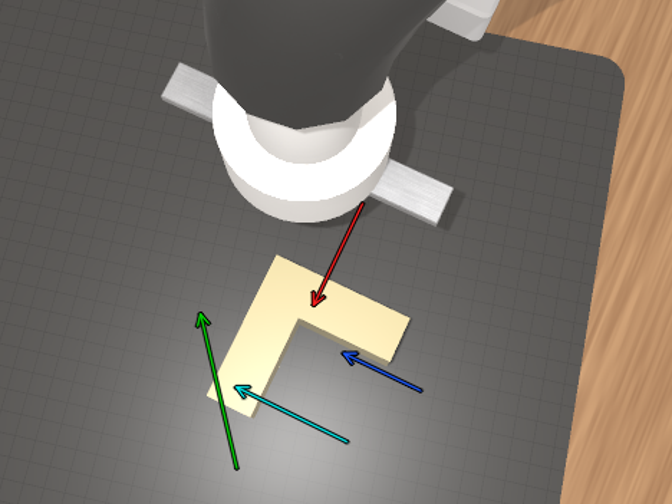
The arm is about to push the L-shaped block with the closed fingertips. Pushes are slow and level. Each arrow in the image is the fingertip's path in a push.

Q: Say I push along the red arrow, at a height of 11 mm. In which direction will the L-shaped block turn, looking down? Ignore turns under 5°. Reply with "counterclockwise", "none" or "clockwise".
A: none
